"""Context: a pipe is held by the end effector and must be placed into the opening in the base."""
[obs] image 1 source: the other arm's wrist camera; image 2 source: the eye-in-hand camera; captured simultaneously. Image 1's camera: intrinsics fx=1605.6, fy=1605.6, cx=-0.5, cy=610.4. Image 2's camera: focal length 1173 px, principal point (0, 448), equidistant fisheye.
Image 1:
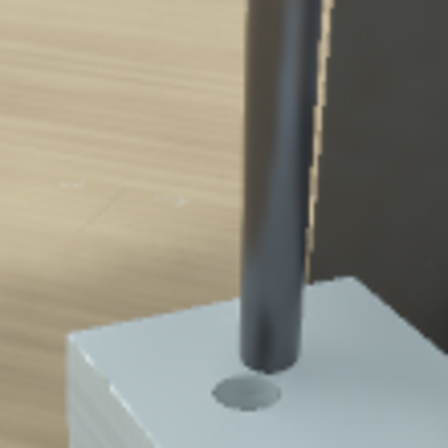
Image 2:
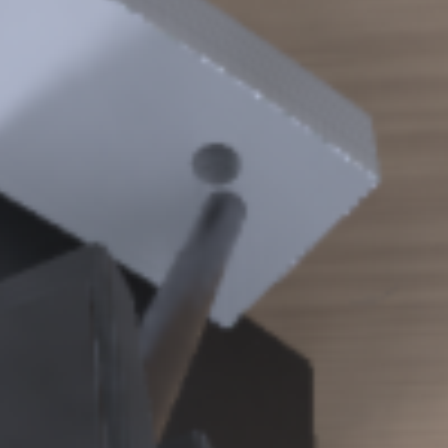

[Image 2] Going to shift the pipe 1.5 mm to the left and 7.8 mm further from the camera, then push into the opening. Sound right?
No. That move goes the wrong way. Tilt the pipe's back end 7° to the right and 17° further from the camera, pivoting on its tip. Shift the pipe 1.5 mm to the left and 7.8 mm nearer to the camera. Then guide it straight in.
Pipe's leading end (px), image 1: (269, 351)
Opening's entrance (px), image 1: (246, 393)
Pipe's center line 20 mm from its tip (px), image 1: (275, 219)
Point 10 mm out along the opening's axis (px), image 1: (251, 312)
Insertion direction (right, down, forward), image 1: [0.04, 0.79, 0.61]
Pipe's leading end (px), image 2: (224, 211)
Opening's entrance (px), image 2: (216, 164)
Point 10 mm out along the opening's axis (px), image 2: (214, 201)
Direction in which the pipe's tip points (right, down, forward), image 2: [0.30, -0.48, 0.82]
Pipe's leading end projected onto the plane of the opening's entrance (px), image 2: (224, 207)
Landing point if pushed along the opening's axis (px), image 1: (268, 360)
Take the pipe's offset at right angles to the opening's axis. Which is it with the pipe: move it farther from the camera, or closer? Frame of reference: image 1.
Move it closer to the camera, 7.6 mm.
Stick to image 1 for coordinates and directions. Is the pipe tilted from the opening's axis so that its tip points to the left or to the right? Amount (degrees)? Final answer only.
Right, 1°
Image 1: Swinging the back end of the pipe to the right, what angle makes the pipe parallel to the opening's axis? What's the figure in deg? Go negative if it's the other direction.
1
